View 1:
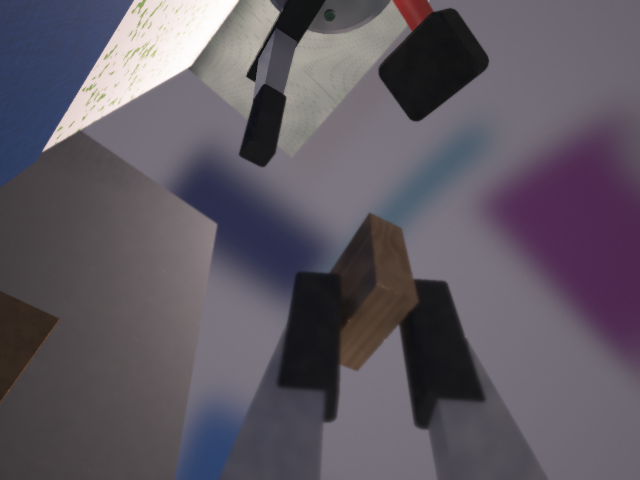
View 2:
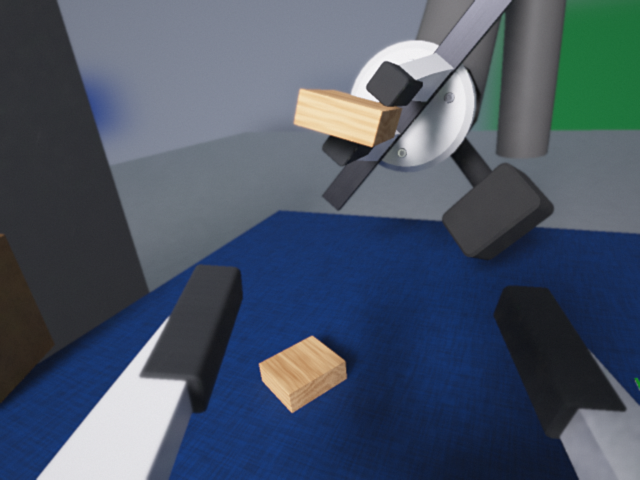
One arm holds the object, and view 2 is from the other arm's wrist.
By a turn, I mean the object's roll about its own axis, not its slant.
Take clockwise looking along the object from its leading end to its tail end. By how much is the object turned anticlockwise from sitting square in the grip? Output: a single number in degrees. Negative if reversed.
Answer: +24
